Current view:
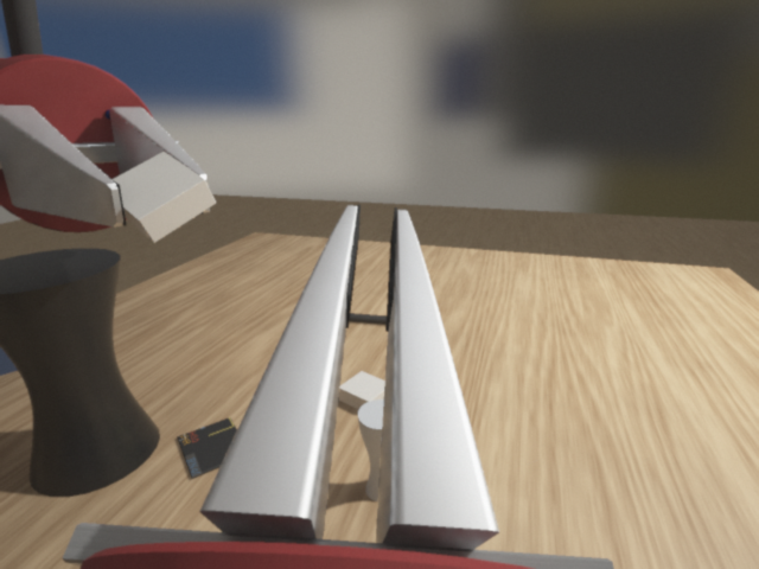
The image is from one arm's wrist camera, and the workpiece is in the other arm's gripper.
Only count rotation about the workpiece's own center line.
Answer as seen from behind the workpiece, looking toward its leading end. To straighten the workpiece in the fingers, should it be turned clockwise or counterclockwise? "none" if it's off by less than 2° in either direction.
counterclockwise
